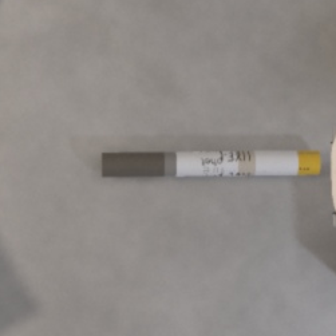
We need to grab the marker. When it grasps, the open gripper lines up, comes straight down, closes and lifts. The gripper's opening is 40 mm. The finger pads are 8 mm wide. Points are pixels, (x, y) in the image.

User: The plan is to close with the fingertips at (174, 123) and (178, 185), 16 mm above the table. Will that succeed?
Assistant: No.
